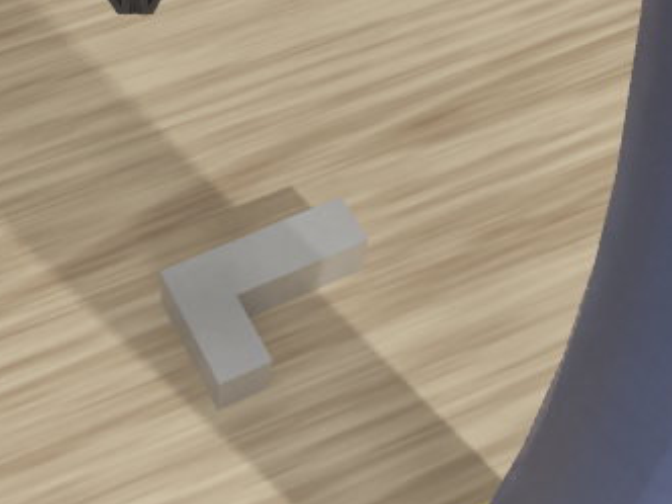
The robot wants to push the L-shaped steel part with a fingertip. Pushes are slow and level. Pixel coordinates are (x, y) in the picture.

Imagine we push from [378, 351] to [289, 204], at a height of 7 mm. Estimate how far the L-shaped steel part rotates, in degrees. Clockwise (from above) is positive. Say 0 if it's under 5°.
-48
